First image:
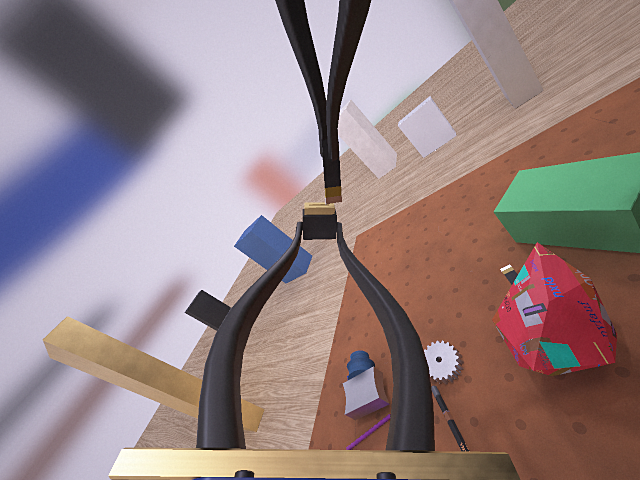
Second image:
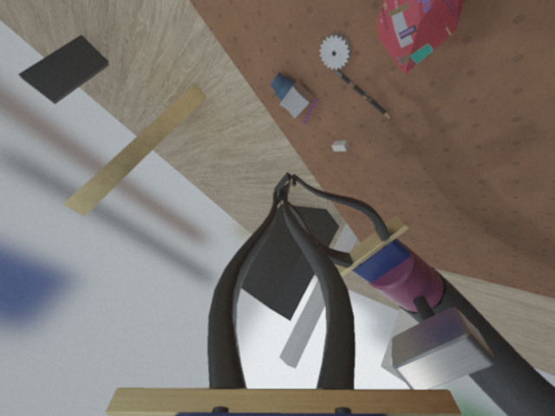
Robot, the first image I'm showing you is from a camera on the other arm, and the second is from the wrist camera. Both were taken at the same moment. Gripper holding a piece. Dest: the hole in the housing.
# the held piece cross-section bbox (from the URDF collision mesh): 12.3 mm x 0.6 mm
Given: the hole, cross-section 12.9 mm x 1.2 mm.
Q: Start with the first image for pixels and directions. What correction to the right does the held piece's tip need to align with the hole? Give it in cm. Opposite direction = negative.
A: -0.93

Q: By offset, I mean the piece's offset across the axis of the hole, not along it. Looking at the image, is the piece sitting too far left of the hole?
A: No

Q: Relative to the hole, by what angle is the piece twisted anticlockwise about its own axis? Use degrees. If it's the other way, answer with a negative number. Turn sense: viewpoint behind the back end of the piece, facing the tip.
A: 29

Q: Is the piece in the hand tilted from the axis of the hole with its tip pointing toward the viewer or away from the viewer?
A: toward

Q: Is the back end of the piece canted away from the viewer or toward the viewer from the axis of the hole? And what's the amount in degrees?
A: 19° away

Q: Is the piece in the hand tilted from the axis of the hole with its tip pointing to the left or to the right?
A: right

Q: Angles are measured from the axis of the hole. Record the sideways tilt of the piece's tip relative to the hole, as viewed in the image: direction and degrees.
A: Right, 6°

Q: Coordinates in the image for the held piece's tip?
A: (334, 202)

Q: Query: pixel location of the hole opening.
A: (319, 204)

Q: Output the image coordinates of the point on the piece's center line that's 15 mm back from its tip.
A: (332, 178)

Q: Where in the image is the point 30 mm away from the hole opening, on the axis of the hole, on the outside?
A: (320, 157)

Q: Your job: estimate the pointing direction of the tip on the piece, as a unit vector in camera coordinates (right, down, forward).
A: [0.08, 0.96, 0.27]

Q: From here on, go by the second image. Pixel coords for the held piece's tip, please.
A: (291, 185)

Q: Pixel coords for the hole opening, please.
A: (285, 192)

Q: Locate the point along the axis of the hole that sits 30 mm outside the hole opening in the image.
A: (286, 209)

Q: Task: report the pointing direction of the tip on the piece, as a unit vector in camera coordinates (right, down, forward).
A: [0.31, -0.34, 0.89]

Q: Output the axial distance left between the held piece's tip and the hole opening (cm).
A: 0.10

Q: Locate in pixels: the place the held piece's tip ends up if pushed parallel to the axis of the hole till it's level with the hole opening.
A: (291, 185)

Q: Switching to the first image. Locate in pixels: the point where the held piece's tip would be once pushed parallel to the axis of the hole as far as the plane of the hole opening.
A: (333, 204)

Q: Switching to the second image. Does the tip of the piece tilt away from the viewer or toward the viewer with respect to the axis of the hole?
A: away

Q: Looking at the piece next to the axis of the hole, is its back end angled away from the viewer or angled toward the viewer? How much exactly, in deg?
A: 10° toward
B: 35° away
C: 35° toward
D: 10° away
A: A
